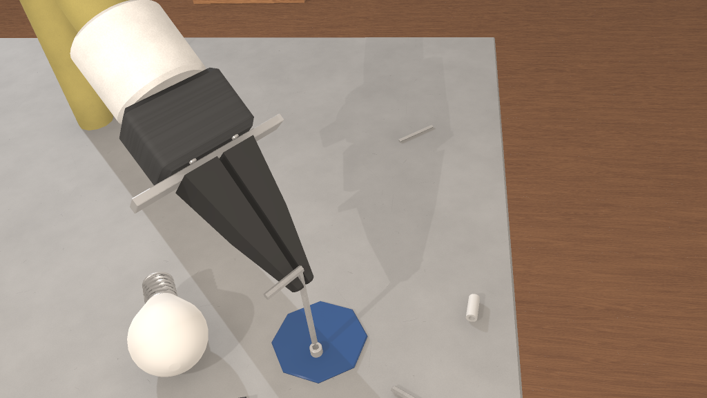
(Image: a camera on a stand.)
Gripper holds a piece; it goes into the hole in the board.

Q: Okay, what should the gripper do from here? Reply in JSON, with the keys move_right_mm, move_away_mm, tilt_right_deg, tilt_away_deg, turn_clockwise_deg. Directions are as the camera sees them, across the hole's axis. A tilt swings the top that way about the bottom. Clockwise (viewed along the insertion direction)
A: {"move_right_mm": 0.0, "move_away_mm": 0.2, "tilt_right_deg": 0, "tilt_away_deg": 0, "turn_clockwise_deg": 0}
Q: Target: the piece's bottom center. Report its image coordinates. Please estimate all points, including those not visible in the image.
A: (314,341)
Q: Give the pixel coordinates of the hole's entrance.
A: (315,346)
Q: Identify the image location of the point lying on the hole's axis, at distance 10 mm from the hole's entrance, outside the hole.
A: (314,339)
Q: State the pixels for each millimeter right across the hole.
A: 1.3
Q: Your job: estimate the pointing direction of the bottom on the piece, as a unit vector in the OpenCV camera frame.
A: [0.07, 0.74, 0.66]
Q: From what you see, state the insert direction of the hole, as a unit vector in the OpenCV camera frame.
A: [0.07, 0.75, 0.66]
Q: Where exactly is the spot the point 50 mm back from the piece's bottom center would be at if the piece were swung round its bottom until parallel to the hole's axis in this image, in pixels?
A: (305,300)
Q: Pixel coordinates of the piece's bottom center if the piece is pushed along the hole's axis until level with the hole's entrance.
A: (315,347)
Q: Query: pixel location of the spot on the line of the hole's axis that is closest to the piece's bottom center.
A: (314,341)
